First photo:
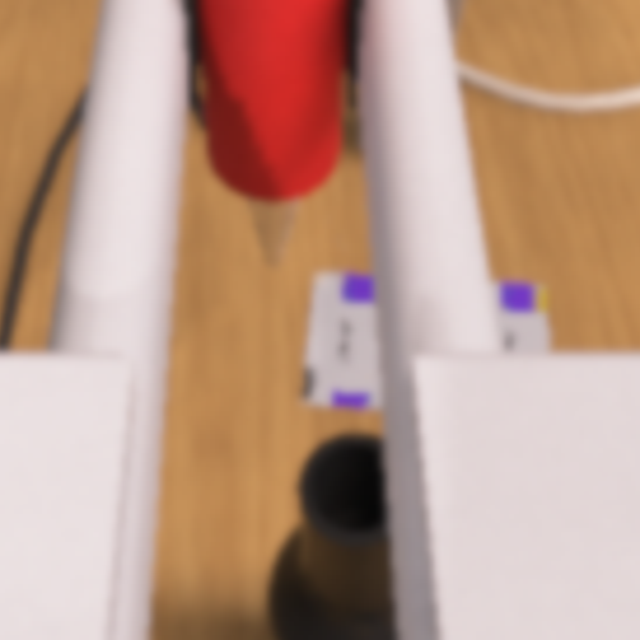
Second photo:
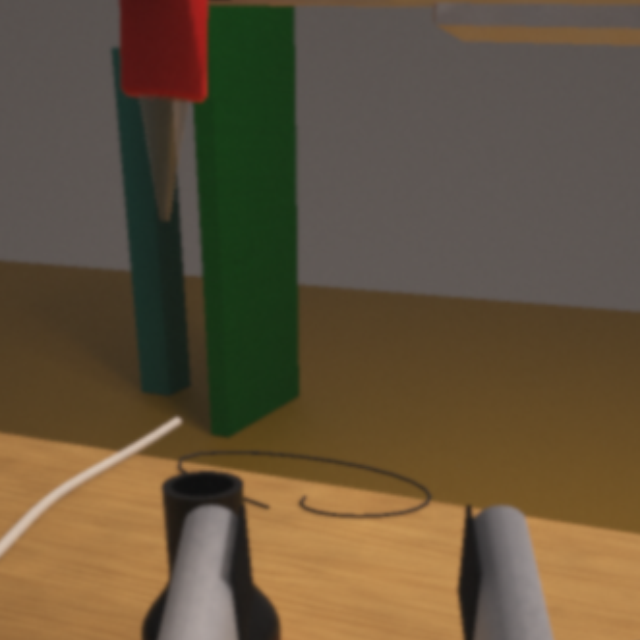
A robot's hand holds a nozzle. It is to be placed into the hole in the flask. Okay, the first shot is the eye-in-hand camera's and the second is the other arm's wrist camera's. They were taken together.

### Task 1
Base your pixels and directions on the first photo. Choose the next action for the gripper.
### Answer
Swing the nozzle's tail end 4.0° left and 2.3° to the far side, pivoting on its bottom. Move the nozzle 10 mm right. Then guide it straight in.
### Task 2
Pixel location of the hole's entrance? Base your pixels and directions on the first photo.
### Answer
[356, 486]
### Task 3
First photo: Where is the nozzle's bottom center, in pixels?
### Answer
[273, 263]
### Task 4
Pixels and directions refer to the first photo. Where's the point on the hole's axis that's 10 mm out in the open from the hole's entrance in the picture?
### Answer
[355, 457]
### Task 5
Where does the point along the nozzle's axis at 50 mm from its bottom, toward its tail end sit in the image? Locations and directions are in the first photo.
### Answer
[273, 13]
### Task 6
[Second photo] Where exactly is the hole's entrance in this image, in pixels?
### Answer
[202, 484]
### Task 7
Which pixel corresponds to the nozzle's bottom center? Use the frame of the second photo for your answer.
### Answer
[164, 220]
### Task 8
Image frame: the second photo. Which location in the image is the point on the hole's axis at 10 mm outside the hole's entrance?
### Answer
[200, 448]
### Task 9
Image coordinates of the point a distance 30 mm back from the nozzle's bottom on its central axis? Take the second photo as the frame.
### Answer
[164, 68]
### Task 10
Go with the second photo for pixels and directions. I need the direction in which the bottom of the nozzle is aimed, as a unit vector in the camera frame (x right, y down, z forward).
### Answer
[-0.08, 0.92, 0.38]
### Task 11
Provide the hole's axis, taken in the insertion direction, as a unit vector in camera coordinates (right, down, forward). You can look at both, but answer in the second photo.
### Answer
[-0.01, 0.91, 0.42]
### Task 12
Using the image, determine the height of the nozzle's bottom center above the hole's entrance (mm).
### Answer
67 mm
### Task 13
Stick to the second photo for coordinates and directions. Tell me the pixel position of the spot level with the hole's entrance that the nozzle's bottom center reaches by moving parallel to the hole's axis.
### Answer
[184, 498]
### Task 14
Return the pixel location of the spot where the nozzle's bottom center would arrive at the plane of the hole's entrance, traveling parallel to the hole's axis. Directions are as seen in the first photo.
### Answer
[299, 494]
